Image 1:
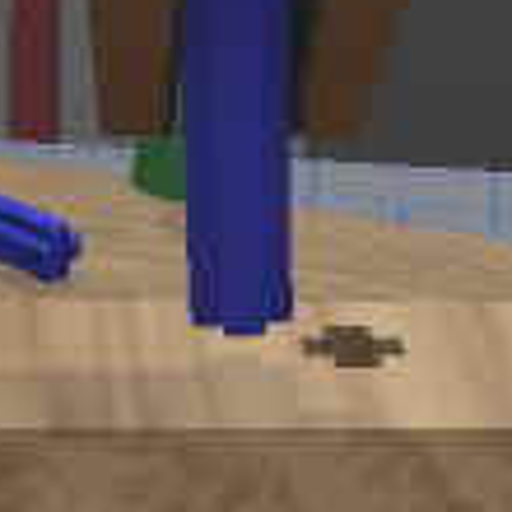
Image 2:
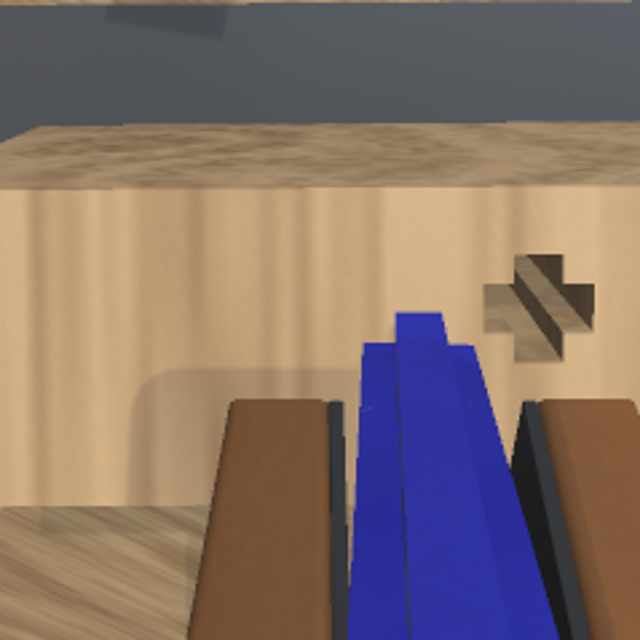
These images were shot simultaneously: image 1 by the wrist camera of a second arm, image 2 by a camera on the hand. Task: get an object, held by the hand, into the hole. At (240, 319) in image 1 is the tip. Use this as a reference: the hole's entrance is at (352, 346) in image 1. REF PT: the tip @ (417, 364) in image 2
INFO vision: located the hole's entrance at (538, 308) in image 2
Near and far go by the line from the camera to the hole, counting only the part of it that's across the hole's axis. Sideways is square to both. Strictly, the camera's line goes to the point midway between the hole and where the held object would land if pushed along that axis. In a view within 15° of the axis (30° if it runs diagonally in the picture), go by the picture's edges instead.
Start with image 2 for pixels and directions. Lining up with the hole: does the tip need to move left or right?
right
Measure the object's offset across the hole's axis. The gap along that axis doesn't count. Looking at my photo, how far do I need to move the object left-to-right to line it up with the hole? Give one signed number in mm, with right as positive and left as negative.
+11.8 mm
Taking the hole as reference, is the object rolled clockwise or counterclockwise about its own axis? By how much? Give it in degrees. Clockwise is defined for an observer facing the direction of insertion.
0°
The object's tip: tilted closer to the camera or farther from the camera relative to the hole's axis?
farther
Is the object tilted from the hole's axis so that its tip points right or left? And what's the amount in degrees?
3° right
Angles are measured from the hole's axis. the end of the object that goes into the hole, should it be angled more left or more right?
left
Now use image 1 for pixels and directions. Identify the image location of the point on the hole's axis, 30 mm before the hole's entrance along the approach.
(373, 49)
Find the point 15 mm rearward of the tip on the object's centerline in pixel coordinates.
(236, 169)
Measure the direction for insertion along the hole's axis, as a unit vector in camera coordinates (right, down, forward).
[-0.03, 0.91, 0.42]
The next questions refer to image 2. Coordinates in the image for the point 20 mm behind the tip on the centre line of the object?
(429, 473)
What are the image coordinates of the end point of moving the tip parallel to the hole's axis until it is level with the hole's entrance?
(412, 346)
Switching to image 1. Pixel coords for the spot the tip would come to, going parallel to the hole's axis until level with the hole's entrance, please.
(238, 361)
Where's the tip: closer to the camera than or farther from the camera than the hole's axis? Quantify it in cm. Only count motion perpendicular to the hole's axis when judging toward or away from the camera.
0.51 cm closer
